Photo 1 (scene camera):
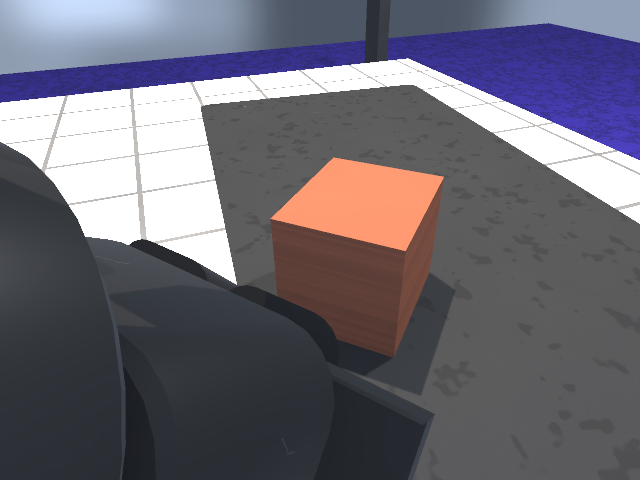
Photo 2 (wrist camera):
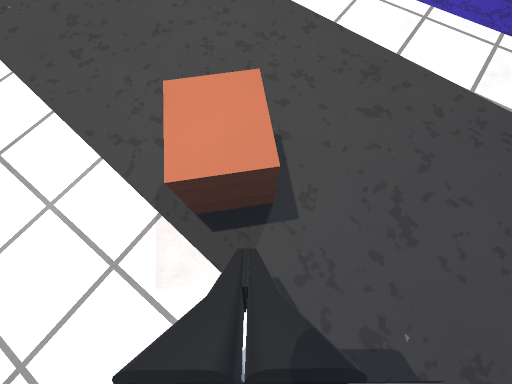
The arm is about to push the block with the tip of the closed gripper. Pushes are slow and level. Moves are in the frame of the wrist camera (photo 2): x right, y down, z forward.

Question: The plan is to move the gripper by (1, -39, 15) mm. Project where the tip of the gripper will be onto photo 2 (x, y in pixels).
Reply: (251, 169)

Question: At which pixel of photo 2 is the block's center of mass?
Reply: (224, 148)

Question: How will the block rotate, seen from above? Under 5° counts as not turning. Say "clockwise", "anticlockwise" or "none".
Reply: anticlockwise

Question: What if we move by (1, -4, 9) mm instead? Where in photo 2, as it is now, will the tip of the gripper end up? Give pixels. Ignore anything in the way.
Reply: (250, 245)

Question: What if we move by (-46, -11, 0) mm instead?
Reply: (135, 234)

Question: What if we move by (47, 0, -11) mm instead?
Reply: (375, 269)

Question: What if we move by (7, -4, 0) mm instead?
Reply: (264, 251)

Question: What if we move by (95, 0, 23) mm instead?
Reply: (432, 247)

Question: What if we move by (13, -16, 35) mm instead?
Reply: (272, 214)
